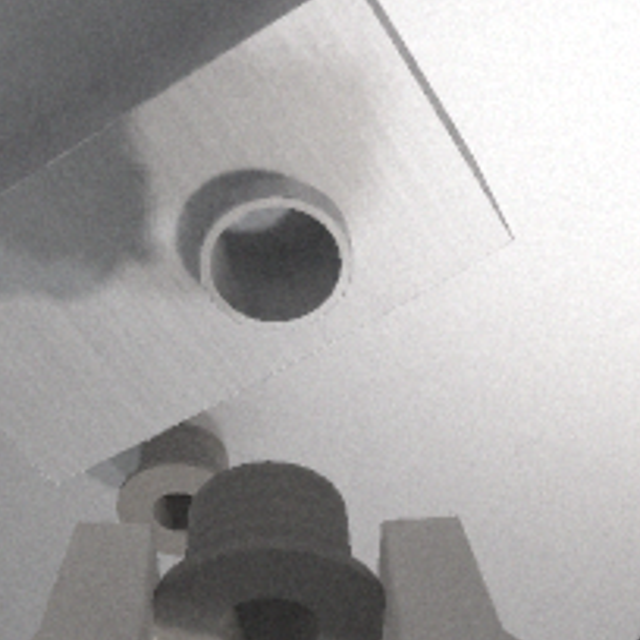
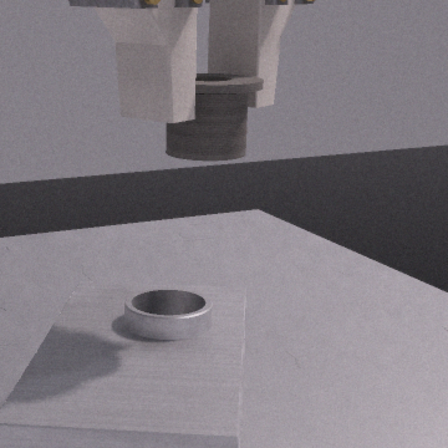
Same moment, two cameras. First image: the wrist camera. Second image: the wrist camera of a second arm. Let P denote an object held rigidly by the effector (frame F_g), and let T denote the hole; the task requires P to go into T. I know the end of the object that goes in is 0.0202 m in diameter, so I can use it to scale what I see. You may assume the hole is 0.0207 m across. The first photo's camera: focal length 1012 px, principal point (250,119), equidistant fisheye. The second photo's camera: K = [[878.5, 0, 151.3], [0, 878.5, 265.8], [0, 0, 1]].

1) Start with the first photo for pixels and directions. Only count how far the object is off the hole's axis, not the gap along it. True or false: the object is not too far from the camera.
False
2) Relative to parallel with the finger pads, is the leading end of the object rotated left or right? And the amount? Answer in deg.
0°
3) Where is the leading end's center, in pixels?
(267,519)
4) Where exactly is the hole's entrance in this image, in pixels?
(275,266)
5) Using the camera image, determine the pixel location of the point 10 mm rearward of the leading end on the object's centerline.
(268,576)
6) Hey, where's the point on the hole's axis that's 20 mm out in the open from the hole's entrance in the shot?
(278,335)
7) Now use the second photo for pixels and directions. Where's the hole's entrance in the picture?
(168,302)
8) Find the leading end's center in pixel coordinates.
(205,153)
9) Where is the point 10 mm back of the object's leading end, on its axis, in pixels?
(206,113)
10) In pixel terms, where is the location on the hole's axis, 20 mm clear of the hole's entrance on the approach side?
(168,232)
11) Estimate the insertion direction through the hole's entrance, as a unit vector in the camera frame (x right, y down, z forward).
[0.00, 0.95, 0.30]
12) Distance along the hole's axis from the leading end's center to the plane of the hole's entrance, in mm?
43.4 mm
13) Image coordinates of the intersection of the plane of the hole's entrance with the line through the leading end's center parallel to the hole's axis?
(202,314)
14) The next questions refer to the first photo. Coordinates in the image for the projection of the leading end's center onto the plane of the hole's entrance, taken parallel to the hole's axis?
(265,336)
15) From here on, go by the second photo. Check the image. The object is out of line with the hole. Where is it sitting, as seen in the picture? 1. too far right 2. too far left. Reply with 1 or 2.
1
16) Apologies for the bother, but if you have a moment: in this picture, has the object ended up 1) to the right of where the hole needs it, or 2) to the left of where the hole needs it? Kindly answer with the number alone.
1
